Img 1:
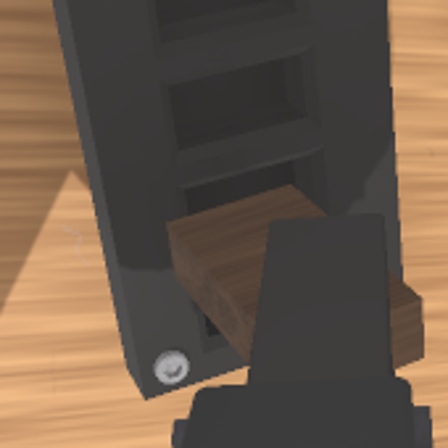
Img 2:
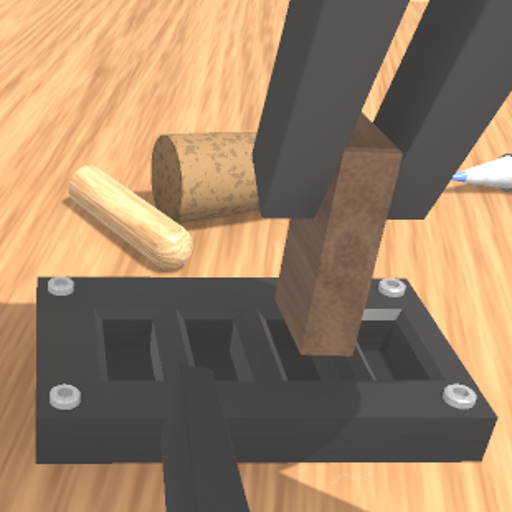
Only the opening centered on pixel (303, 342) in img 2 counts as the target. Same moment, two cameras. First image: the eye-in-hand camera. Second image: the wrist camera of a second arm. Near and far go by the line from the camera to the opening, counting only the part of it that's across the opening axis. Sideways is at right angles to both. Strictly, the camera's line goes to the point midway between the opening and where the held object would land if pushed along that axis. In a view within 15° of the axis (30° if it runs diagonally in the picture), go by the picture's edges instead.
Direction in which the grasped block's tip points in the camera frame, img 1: [-0.47, -0.43, 0.77]
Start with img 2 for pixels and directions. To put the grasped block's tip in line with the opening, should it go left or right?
Left
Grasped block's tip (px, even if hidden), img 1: (232, 228)
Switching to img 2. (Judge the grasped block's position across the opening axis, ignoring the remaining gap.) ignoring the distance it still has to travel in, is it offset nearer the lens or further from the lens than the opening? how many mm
nearer the lens, 8 mm
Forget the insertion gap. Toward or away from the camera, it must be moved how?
Away from the camera
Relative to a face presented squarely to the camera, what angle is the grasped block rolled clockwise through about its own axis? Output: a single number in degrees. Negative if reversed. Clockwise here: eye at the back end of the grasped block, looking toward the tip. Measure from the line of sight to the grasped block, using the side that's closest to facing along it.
-20.5
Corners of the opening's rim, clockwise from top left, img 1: (187, 193), (314, 158), (320, 216), (197, 252)
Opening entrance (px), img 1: (256, 205)
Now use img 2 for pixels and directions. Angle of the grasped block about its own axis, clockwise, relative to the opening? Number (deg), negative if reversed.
0.0
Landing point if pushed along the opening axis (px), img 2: (304, 363)
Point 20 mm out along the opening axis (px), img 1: (304, 256)
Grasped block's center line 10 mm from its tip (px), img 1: (258, 256)
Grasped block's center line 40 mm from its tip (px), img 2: (353, 132)
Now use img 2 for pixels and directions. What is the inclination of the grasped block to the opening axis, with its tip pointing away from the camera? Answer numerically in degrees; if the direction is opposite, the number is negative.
-3.5
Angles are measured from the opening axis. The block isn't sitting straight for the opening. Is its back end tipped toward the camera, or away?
Away
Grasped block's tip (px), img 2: (311, 328)
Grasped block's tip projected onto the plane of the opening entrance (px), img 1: (213, 207)
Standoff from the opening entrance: 0.009 m
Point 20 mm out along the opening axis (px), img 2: (320, 259)
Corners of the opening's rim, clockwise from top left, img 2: (266, 313), (316, 313), (345, 374), (290, 374)
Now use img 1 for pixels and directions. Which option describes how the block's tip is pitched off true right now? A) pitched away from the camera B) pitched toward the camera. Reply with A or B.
B
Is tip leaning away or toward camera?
toward
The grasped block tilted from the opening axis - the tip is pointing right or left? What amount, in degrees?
Left, 1.9°
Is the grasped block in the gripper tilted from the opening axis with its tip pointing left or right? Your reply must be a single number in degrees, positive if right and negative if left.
-1.9
